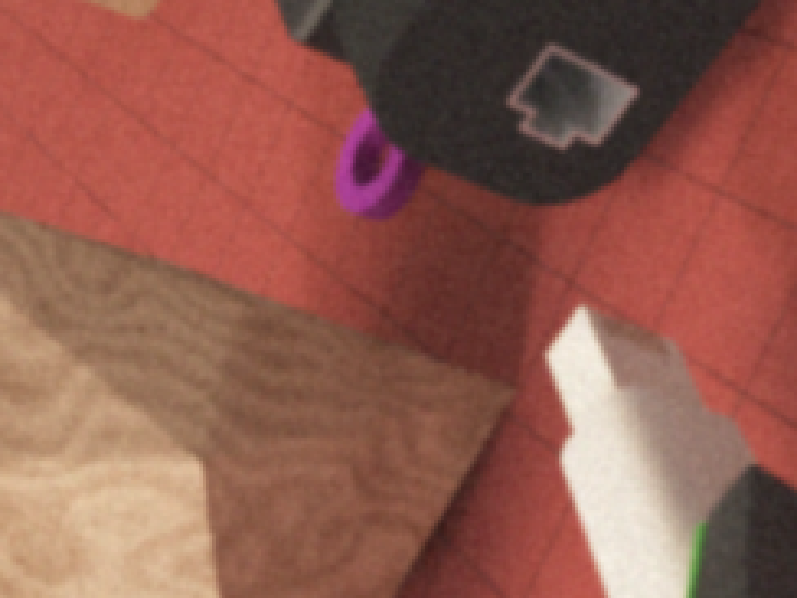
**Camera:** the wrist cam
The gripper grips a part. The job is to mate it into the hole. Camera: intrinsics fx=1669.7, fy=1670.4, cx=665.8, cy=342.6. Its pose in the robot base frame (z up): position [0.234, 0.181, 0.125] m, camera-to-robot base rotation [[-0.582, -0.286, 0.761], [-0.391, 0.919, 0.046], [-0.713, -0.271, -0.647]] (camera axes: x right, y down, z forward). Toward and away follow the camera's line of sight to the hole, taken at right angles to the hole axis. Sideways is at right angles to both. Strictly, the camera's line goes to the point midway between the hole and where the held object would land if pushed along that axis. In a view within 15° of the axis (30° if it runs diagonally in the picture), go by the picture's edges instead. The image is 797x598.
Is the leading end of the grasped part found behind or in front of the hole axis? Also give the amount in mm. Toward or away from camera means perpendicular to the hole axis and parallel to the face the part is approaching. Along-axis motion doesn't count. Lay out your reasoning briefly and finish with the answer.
Tip at (611, 346), hole at (574, 96)
Gap along the axis ≈ 31.7 mm
Pushed straight in, it lands at (516, 165)
Its miss has a component of 32.3 px away from the viewer
Scale that way ≈ 6.91 px/mm
Offset = 32.3 / 6.91 = 4.7 mm
Final answer: 4.7 mm behind

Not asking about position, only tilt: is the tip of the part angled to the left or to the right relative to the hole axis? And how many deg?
3° right

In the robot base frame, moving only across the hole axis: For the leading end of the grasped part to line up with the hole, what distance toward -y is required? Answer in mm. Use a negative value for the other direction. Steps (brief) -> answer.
Move to the right ≈ 9.5 mm, along [-0.37, -0.79, -0.49]
Move away from the viewer ≈ -4.7 mm, along [0.21, 0.45, -0.87]
y: 9.5 × -0.79 + -4.7 × 0.45 = -9.6 mm
Final answer: 9.6

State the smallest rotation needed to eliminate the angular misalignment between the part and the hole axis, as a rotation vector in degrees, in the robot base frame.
[-3, -6, 0]

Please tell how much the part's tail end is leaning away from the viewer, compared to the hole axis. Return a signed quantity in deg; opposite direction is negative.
-6

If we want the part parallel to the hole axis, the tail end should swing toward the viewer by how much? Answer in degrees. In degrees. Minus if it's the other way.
-6

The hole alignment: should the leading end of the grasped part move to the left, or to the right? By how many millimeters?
9.5 mm right

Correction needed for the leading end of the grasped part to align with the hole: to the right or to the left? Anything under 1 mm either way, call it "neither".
right

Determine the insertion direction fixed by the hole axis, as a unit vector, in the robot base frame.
[0.91, -0.42, 0.00]

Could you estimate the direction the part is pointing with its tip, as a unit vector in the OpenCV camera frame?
[-0.28, -0.61, 0.74]

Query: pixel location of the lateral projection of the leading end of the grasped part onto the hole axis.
(678, 272)

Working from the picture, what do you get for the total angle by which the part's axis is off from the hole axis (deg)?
7
